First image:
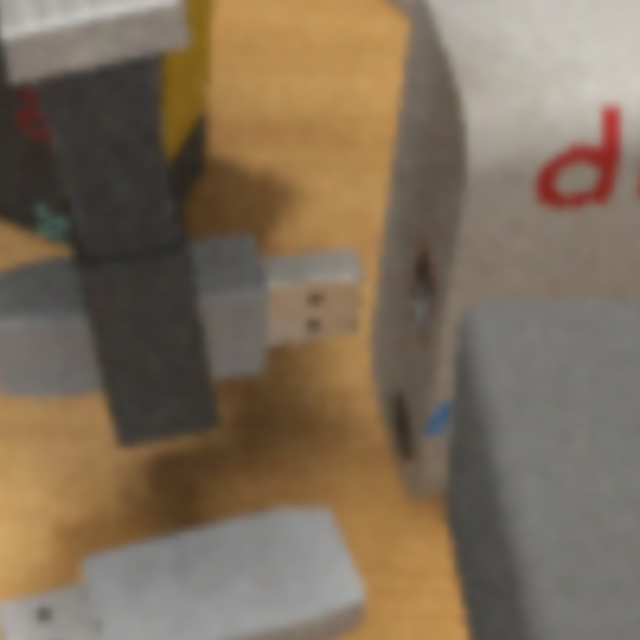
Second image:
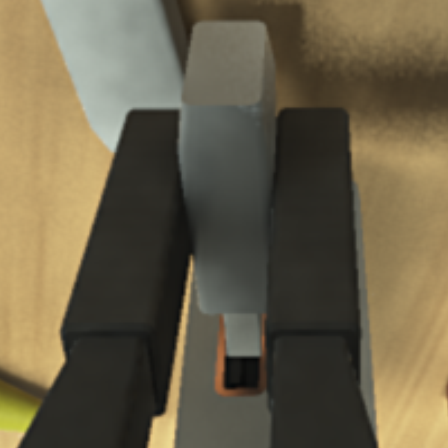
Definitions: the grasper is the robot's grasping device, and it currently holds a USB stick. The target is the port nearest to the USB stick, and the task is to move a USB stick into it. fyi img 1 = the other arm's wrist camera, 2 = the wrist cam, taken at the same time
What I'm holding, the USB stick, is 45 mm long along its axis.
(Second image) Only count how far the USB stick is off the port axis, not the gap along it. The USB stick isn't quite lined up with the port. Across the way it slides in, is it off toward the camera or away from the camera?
toward

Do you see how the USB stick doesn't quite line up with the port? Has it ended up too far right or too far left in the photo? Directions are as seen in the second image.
It's ended up too far right.

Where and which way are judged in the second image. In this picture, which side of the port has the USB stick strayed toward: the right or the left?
It has strayed toward the right.

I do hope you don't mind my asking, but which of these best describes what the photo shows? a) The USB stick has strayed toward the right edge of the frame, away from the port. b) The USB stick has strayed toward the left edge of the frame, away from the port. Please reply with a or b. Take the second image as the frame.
a
